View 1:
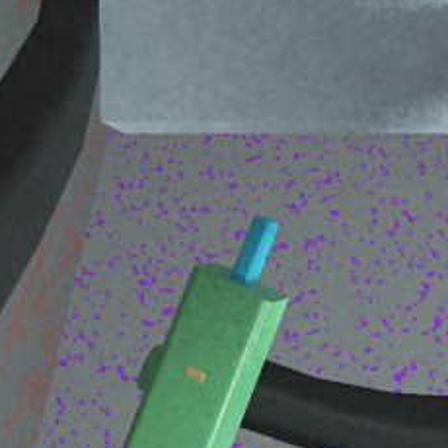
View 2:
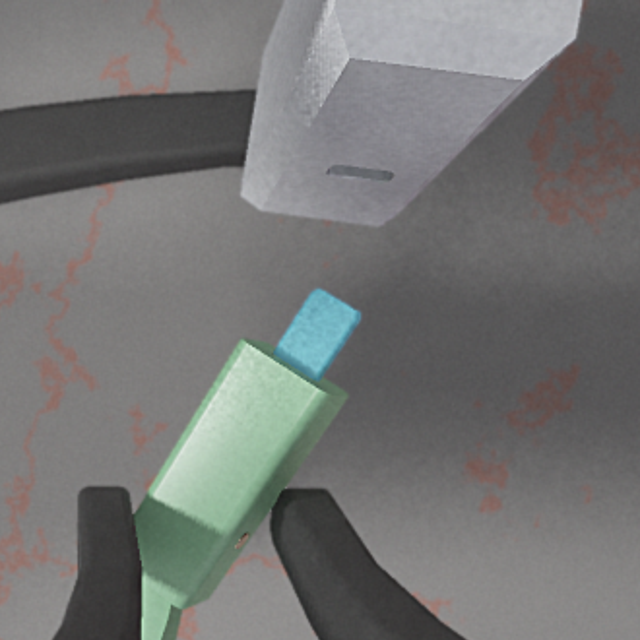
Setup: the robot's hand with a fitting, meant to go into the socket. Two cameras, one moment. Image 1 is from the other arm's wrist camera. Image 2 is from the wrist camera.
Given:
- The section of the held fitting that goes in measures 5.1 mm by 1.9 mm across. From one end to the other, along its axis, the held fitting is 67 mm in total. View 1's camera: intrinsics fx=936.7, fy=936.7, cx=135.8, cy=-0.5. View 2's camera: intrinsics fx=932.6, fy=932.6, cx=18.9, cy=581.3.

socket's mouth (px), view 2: (360, 173)
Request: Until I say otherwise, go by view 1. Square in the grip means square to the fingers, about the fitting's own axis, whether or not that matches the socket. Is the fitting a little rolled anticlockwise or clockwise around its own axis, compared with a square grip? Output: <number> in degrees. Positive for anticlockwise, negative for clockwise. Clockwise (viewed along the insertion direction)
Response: 35
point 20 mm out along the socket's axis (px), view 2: (323, 388)
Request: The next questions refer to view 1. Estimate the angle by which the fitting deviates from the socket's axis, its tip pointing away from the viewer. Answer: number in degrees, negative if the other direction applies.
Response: 24
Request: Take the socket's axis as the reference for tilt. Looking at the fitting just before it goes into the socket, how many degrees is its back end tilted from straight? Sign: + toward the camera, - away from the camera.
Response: +24°
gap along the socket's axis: 0.012 m
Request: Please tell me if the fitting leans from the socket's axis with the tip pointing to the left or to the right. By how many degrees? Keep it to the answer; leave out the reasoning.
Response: 19° right
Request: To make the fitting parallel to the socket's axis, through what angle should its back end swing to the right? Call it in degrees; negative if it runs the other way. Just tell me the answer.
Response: 19
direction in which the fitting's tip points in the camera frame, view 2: [0.44, -0.78, -0.44]
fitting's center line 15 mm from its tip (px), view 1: (213, 356)
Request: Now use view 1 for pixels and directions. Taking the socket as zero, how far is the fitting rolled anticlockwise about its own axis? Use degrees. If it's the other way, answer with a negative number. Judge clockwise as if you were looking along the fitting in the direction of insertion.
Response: 26
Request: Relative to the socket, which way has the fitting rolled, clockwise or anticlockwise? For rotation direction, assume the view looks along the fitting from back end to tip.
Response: anticlockwise
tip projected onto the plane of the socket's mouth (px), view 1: (271, 108)
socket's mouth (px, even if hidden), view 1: (247, 106)
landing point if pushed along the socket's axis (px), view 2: (362, 162)
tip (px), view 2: (339, 300)
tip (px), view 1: (267, 219)
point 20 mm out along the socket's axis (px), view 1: (241, 280)
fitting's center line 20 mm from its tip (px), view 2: (221, 482)
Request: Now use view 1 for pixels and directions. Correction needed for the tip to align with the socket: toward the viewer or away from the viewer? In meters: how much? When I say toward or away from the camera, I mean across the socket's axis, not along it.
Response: 0.000 m
